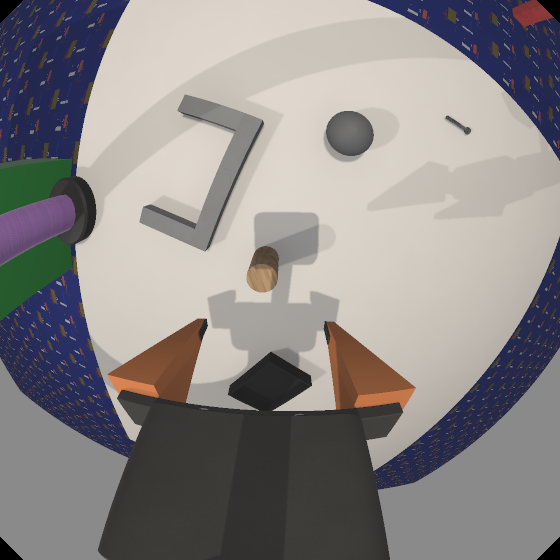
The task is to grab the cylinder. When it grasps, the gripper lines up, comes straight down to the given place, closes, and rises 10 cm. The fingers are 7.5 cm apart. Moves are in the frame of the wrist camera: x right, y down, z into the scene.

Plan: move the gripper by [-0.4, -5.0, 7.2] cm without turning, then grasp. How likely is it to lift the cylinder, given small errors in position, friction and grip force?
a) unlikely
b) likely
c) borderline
c

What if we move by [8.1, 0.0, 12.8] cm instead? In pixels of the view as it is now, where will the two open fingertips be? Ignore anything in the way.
[309, 303] and [369, 303]

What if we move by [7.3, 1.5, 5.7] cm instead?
[309, 328] and [387, 326]
